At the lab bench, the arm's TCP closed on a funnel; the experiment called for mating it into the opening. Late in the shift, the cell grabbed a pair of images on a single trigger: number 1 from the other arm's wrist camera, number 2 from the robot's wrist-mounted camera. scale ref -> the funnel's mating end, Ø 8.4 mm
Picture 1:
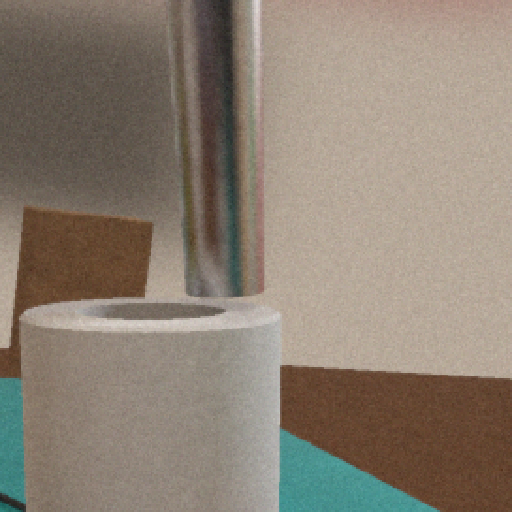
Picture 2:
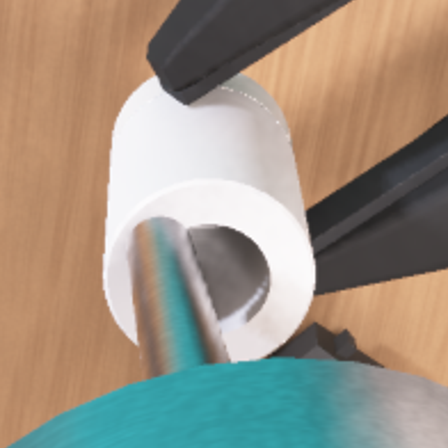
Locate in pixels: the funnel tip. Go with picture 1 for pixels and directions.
[225, 291]

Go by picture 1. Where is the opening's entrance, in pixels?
[151, 310]

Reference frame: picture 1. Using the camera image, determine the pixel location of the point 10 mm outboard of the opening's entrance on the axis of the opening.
[149, 187]

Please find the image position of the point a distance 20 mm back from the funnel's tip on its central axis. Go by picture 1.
[215, 40]

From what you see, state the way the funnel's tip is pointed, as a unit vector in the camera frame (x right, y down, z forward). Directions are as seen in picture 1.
[0.05, 0.94, 0.34]

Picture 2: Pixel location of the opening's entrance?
[210, 280]

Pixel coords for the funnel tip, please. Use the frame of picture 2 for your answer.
[159, 247]

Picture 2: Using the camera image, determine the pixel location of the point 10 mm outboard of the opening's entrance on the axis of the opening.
[212, 326]

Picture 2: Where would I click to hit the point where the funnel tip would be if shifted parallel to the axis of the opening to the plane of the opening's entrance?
[159, 241]

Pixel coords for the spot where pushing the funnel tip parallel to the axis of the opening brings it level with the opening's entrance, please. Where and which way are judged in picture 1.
[225, 307]

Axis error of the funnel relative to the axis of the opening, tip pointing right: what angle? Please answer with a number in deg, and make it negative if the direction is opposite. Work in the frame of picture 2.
-5

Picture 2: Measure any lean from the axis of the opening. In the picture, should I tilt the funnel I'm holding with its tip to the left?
No

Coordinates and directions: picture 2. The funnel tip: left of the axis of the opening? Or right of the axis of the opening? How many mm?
left, 5.0 mm

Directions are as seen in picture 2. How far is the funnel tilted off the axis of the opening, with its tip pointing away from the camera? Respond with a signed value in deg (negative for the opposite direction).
0

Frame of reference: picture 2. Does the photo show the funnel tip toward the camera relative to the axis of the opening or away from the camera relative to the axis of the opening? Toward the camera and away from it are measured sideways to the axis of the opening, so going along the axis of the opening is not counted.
toward

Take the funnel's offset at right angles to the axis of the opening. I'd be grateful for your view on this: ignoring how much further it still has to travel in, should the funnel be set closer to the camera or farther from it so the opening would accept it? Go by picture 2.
farther

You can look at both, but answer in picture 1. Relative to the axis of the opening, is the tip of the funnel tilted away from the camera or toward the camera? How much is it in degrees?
away, 5 deg

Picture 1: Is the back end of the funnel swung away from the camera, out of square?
No
